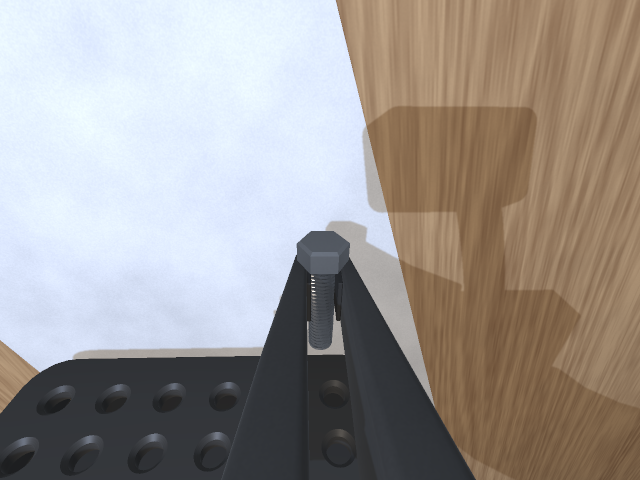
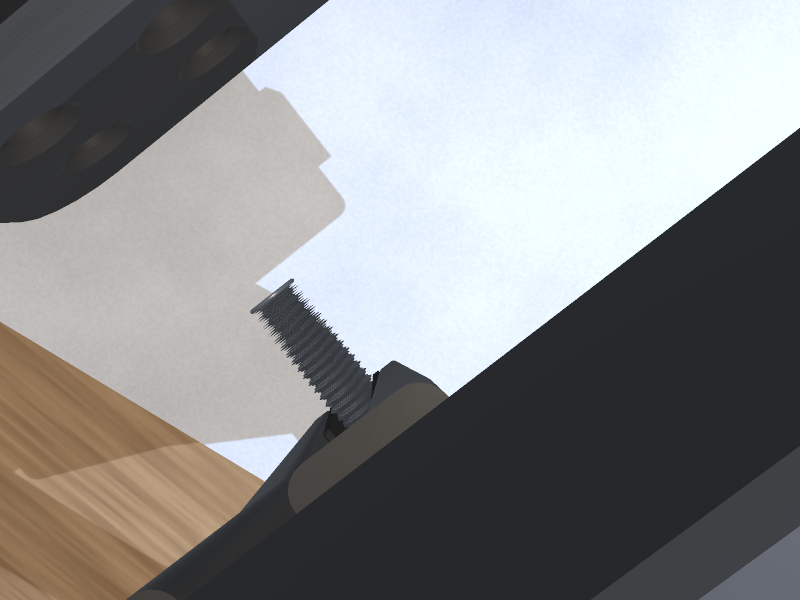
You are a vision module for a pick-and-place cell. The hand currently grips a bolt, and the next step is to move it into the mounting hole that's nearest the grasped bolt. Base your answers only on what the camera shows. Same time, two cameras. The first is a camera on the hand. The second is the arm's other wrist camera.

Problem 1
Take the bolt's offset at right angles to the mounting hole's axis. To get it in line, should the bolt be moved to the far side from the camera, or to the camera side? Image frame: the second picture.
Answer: To the far side from the camera, 3.1 mm.
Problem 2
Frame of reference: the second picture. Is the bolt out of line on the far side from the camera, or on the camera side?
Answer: On the camera side, 3.1 mm.
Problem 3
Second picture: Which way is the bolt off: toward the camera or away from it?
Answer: Toward the camera, 3.1 mm.
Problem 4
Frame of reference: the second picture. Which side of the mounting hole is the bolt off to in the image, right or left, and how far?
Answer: Right, 7.2 mm
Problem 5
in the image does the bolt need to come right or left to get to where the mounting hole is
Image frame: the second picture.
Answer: left
